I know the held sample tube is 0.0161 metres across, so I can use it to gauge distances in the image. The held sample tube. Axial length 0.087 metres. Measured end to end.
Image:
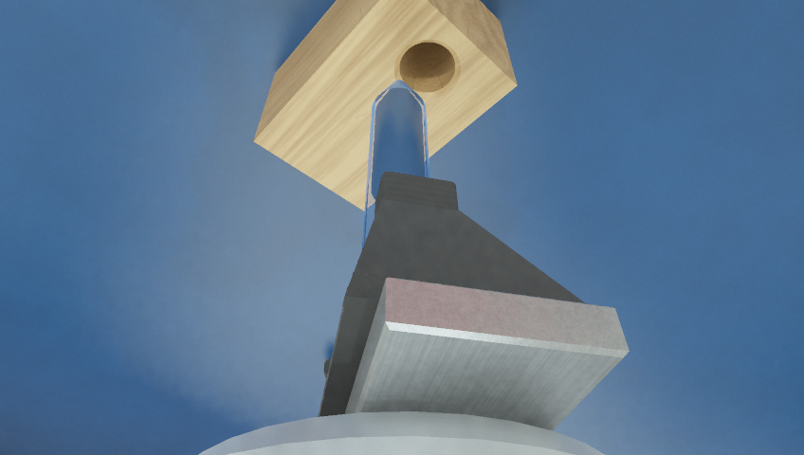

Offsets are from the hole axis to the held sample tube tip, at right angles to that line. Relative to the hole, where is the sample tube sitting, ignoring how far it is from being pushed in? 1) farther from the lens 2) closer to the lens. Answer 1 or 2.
2
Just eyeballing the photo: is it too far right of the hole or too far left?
It's too far left.
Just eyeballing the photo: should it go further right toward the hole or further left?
It should go further right.
